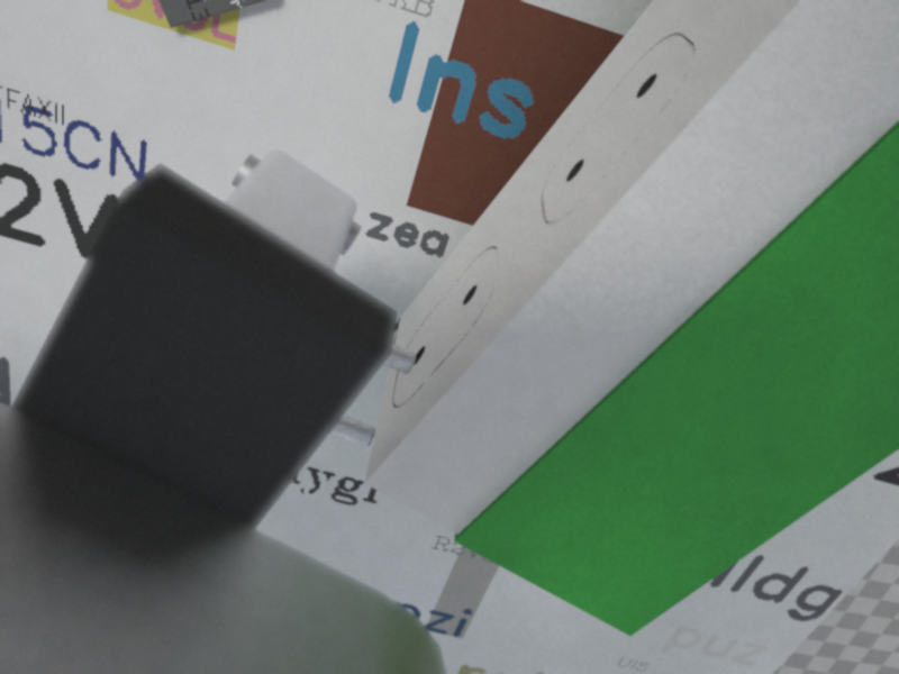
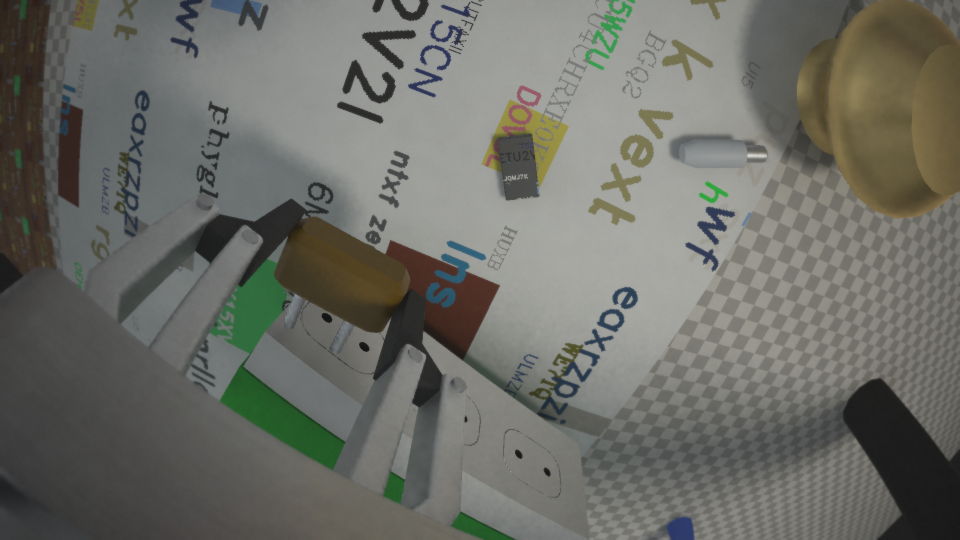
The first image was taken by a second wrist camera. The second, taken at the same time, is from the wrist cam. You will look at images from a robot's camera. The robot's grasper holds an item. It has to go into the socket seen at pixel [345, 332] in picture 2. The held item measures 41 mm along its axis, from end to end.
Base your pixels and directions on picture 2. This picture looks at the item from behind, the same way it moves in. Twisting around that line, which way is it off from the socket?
Counterclockwise.

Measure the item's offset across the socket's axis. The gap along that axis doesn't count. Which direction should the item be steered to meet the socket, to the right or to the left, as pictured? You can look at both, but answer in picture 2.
It should be steered to the right.

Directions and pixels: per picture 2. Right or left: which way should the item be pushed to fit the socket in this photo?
It should be pushed to the right.

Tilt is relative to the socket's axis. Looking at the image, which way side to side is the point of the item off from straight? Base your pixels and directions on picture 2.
Right

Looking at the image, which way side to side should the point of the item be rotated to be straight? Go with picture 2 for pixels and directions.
Left

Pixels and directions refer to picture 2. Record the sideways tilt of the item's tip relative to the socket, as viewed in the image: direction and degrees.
Right, 9°

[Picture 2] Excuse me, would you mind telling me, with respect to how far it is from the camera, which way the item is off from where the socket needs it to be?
Too near the camera
